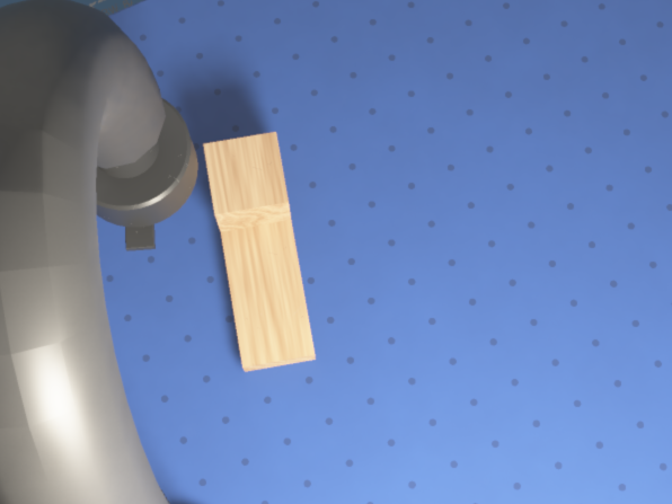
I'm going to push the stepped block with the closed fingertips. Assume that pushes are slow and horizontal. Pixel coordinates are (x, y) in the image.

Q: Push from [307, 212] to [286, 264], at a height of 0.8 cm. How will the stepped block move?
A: It slides, and turns clockwise by about 10° (seen from above).

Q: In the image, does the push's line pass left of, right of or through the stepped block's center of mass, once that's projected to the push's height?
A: Right of it

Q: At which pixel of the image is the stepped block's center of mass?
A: [256, 227]

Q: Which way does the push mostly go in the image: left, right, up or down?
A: down
